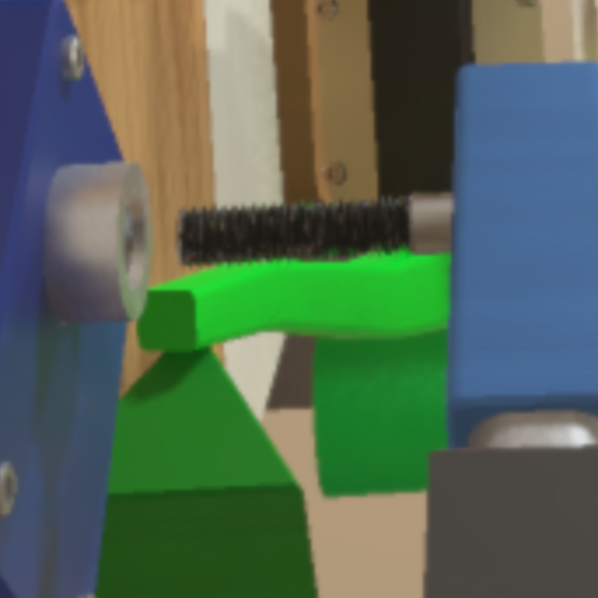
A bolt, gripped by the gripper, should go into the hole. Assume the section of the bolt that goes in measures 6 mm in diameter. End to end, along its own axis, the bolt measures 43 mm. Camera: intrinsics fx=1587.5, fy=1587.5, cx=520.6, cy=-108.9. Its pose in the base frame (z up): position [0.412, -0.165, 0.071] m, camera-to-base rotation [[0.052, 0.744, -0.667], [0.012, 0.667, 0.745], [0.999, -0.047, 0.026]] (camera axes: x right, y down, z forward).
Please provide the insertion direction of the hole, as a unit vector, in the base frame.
[0.00, 0.00, -1.00]

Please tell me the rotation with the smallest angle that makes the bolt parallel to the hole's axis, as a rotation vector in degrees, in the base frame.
[0, 0, 0]

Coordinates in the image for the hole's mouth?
(135, 240)

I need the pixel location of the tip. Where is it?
(181, 238)

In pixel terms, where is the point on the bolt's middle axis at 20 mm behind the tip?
(387, 226)

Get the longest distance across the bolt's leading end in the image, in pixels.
61 px

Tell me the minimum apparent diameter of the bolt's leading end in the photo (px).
12 px

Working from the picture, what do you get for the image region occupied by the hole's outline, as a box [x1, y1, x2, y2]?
[126, 202, 143, 279]

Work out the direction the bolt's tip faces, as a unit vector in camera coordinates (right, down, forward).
[-1.00, 0.05, -0.02]

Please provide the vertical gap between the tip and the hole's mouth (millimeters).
4.5 mm

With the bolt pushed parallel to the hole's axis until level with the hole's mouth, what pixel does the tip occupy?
(134, 240)

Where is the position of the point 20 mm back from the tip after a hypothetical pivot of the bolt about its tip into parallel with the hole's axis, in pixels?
(387, 227)
